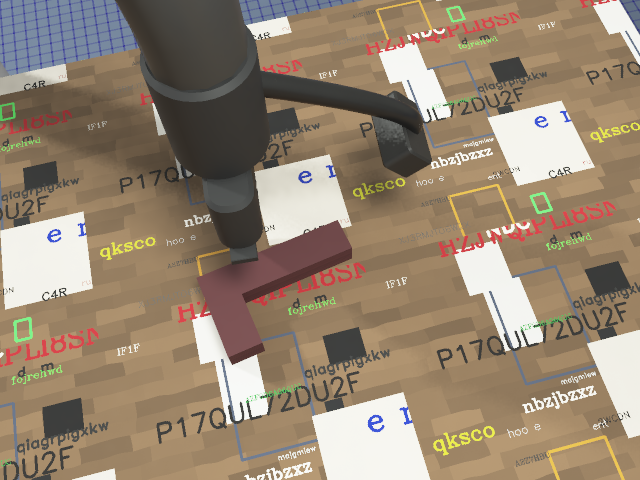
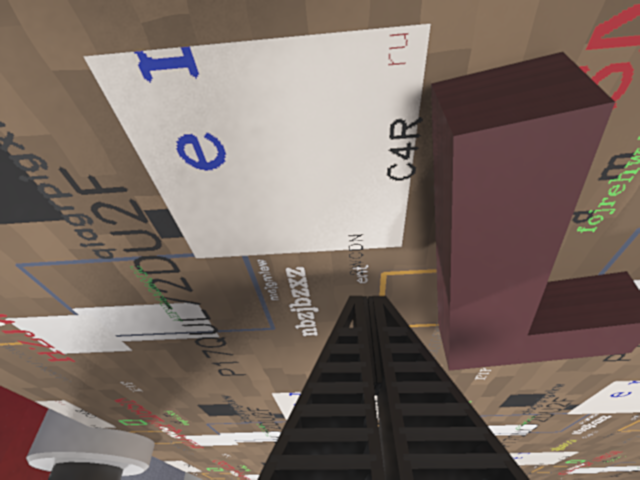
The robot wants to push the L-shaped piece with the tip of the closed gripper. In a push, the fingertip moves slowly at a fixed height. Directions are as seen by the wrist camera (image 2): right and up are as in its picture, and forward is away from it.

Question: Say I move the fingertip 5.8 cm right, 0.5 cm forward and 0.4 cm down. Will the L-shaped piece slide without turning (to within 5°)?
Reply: No
